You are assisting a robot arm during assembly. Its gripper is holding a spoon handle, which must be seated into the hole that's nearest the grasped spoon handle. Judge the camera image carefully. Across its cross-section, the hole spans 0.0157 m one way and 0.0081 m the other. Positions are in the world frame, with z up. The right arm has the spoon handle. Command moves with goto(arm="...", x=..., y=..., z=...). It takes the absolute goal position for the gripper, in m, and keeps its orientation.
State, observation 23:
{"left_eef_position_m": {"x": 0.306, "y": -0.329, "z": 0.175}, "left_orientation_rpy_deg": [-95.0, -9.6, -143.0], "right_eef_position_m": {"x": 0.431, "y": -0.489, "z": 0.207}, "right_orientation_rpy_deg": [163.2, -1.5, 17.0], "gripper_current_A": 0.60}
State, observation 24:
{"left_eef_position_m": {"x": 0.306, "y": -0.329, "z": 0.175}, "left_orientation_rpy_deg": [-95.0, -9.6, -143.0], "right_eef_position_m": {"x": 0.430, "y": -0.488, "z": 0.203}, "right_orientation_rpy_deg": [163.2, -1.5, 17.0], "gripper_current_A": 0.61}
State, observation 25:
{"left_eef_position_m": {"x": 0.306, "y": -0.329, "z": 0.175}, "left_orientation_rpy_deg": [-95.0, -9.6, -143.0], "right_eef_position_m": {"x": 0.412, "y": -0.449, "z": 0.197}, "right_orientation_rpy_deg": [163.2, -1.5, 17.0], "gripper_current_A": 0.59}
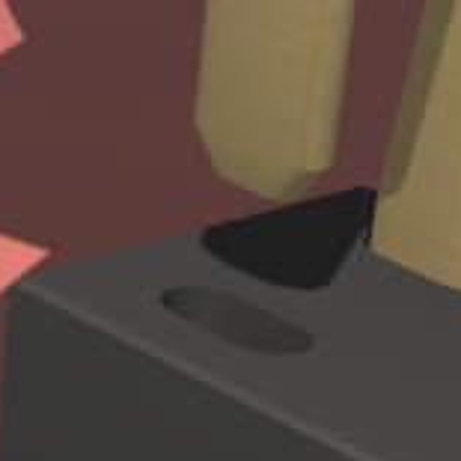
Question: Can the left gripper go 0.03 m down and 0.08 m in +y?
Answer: goto(arm="left", x=0.306, y=-0.249, z=0.145)
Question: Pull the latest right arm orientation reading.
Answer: [163.2, -1.5, 17.0]
